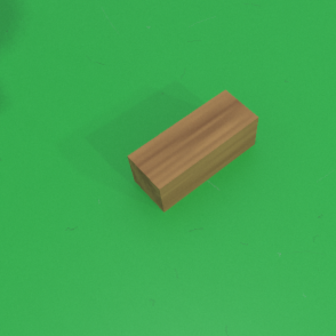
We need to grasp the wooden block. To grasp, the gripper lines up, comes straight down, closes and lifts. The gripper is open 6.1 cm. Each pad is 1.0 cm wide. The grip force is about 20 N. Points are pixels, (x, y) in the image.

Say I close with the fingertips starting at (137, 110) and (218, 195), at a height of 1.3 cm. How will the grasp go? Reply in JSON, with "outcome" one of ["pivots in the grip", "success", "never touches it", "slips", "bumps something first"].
{"outcome": "success"}
